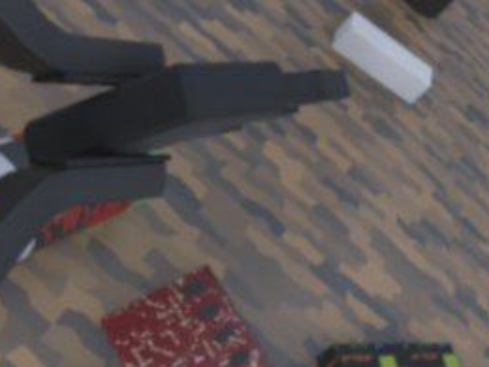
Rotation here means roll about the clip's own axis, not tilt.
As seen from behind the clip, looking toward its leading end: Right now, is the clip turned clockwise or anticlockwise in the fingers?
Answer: anticlockwise
